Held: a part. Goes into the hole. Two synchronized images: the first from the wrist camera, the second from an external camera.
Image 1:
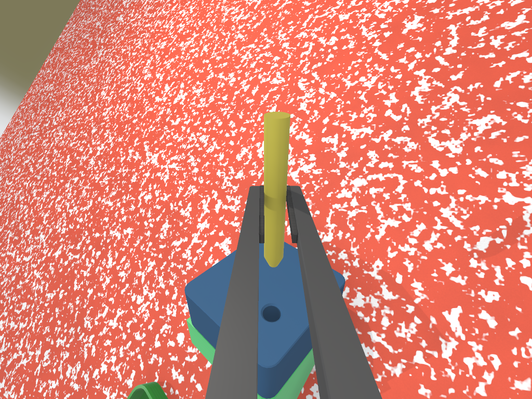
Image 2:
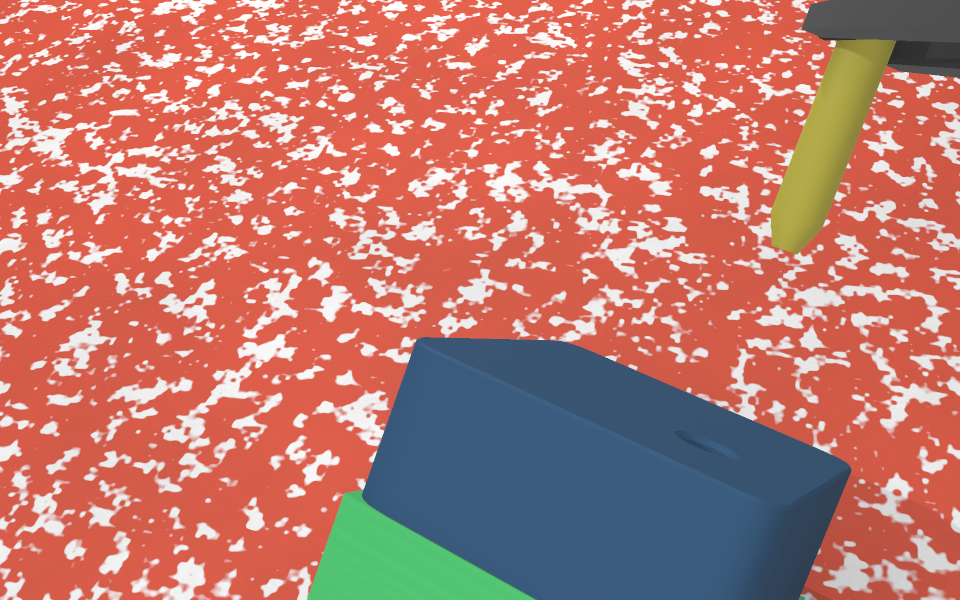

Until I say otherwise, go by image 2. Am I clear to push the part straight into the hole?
Yes. It's lined up and straight, so push it straight in.
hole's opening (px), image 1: (271, 312)
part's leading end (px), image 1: (273, 263)
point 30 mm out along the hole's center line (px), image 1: (272, 278)
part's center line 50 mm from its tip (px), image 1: (275, 182)
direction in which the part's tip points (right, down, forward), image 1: [0.00, 0.85, 0.53]
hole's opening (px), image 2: (706, 444)
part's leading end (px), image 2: (784, 250)
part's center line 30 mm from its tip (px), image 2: (842, 103)
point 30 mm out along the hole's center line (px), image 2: (761, 304)
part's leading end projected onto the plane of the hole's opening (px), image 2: (707, 445)
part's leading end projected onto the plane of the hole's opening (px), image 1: (272, 312)
